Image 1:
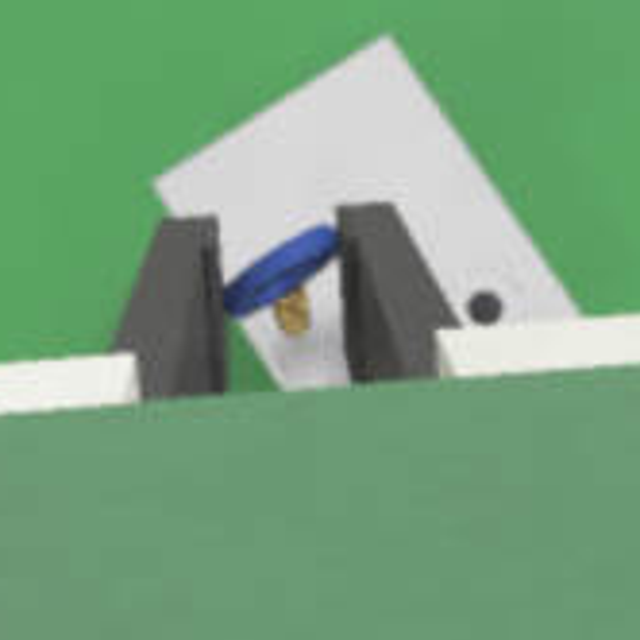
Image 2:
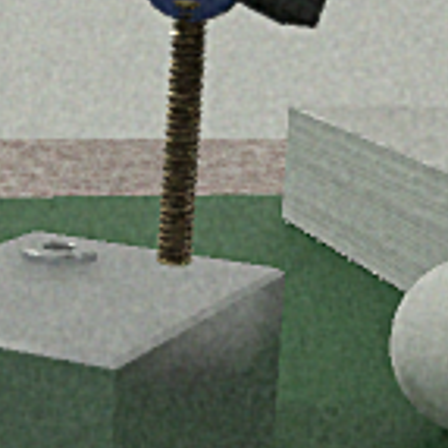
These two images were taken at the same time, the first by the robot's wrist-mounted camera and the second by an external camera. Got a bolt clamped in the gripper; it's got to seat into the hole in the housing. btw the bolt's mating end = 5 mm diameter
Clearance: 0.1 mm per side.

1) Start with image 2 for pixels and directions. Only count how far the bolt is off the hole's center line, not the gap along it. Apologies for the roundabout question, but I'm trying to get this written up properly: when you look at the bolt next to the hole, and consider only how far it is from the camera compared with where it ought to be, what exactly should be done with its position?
Move it farther from the camera

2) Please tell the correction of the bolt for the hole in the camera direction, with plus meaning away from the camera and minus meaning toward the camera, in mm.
+22 mm

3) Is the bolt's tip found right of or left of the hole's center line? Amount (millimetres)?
16 mm right

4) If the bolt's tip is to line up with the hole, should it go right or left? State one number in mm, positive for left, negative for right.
+16
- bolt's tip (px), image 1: x=294, y=319
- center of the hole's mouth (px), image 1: x=485, y=307
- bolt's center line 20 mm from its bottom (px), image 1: x=288, y=298
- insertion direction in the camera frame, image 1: [0.01, 0.21, 0.98]
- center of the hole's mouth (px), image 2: x=59, y=246
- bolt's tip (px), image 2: x=173, y=262
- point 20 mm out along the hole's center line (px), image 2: x=64, y=110
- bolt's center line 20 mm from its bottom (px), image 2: x=184, y=113
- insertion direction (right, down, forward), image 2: [-0.04, 0.97, 0.22]
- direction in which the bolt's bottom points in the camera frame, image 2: [-0.05, 0.97, 0.23]
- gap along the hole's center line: 4 mm
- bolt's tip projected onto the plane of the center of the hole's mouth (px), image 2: x=172, y=289
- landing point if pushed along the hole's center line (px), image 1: x=294, y=323

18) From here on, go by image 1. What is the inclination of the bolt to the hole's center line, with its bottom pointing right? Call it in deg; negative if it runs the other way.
+1

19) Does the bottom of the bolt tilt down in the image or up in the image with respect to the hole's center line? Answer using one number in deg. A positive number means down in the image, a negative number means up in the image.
0
